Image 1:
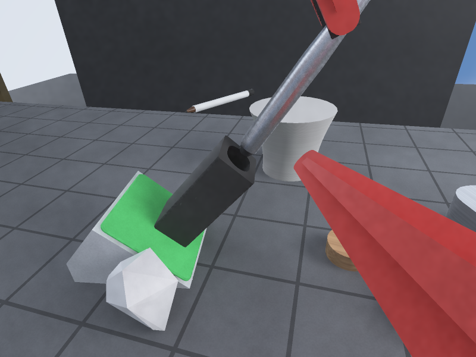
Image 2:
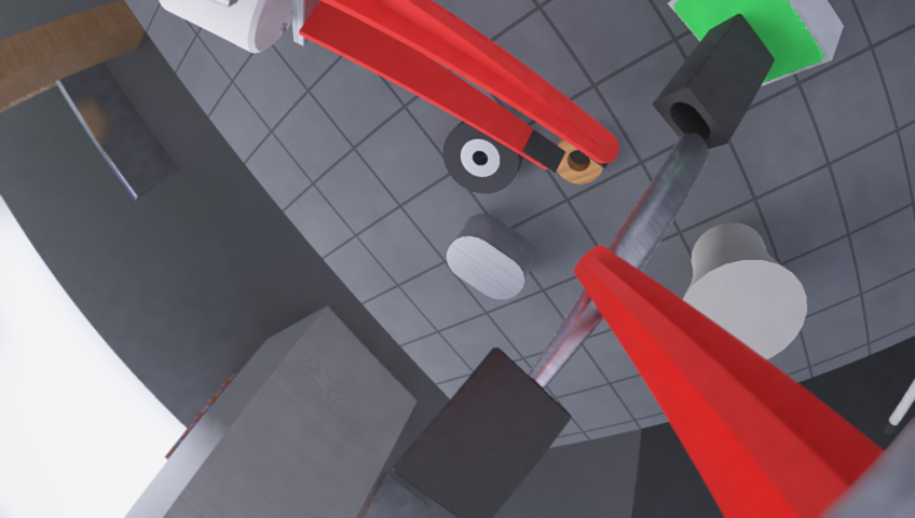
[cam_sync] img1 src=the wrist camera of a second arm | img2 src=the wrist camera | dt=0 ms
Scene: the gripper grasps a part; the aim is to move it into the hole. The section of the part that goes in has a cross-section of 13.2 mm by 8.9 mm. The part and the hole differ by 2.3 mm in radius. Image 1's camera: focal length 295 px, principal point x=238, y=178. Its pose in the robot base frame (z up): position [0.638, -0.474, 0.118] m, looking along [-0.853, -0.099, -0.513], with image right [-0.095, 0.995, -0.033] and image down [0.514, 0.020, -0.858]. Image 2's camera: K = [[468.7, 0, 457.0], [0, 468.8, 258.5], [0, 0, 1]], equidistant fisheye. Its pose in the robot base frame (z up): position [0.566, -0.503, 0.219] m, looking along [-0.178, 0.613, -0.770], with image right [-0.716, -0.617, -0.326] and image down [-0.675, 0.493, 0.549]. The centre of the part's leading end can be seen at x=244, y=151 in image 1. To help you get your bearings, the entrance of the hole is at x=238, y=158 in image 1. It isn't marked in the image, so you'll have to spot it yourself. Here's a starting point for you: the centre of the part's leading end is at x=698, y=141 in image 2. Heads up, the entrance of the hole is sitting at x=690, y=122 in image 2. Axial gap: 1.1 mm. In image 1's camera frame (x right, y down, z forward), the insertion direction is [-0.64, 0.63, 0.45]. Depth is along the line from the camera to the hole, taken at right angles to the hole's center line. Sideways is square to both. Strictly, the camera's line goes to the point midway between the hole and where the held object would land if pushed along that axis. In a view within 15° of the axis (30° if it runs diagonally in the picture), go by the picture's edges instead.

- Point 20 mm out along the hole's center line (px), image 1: x=267, y=128
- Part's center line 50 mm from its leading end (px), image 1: x=311, y=62
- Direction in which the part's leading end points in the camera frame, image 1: [-0.53, 0.68, 0.50]
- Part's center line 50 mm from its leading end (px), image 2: x=636, y=240
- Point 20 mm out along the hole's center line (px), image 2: x=664, y=159
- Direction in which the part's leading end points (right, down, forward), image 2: [0.63, -0.72, 0.29]
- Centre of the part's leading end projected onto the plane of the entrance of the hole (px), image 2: x=699, y=139
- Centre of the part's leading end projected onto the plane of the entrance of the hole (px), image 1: x=243, y=153
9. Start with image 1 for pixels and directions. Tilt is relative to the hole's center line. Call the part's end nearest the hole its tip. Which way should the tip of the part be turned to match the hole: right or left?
Left
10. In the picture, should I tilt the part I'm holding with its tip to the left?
Yes
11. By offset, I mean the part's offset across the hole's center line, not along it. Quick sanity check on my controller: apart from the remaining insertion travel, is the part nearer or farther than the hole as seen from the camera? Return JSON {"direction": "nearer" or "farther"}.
{"direction": "farther"}
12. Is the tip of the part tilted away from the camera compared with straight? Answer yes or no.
yes
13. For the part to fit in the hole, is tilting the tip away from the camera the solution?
No
